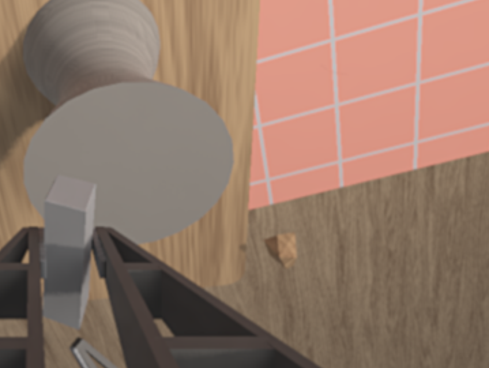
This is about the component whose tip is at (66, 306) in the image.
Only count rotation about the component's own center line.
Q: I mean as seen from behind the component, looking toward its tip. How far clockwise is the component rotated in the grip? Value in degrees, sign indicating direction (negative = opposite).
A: 21

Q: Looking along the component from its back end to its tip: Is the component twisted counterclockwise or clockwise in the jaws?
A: Clockwise

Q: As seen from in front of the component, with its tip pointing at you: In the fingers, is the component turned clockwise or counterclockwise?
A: Counterclockwise
